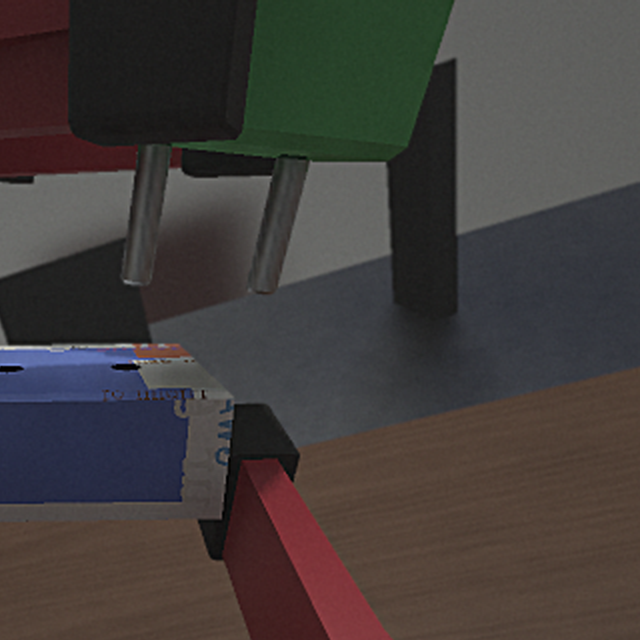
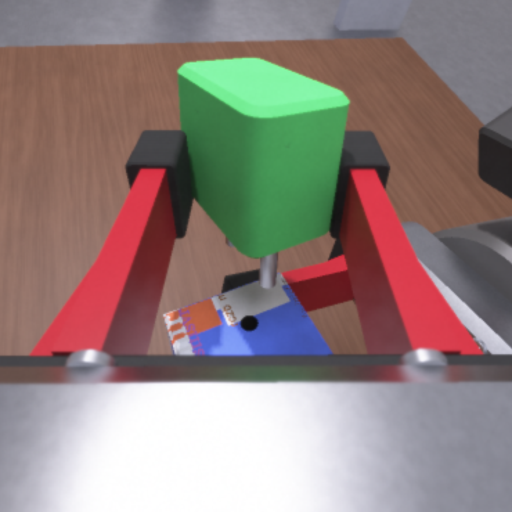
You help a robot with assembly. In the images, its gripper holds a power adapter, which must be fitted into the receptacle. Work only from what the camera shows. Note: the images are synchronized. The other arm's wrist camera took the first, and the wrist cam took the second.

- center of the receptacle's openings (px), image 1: (67, 368)
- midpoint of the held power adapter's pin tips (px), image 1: (198, 287)
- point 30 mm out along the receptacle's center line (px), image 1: (64, 155)
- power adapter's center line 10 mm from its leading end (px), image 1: (213, 212)
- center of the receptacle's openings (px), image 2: (264, 353)
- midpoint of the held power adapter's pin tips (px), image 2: (249, 262)
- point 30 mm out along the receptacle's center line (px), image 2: (266, 274)
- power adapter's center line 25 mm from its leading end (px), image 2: (252, 183)
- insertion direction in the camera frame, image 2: [-0.02, 0.81, 0.59]
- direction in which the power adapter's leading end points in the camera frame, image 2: [-0.05, 0.88, 0.48]
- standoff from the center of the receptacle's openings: 12.4 mm
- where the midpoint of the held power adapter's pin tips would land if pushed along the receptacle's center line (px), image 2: (249, 291)
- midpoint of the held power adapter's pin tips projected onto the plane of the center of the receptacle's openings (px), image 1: (192, 372)
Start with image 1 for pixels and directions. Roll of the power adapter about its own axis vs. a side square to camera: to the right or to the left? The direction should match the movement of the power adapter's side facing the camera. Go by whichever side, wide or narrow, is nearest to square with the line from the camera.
right
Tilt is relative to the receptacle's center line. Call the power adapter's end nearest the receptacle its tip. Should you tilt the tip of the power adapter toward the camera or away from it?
toward
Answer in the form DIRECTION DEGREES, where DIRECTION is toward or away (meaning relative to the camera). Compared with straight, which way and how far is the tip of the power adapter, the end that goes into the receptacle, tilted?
away 4
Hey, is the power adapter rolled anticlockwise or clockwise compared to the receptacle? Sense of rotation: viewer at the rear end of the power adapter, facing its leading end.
anticlockwise
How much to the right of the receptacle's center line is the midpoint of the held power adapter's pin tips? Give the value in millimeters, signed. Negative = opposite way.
19.6
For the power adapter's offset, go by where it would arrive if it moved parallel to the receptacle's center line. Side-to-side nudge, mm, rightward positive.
-19.6 mm
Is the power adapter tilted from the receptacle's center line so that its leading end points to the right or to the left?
left
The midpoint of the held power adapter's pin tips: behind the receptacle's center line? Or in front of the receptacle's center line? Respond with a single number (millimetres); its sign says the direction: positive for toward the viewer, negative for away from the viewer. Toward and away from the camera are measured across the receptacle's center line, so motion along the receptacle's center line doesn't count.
2.0
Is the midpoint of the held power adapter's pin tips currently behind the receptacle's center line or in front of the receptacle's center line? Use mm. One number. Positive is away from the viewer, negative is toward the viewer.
-2.0
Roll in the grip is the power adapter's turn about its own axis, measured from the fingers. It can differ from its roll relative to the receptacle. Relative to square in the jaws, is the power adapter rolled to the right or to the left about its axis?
right
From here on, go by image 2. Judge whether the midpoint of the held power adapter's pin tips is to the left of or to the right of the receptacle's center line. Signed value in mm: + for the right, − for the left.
-4.3
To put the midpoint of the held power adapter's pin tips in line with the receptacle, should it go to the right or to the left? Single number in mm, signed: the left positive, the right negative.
-4.3
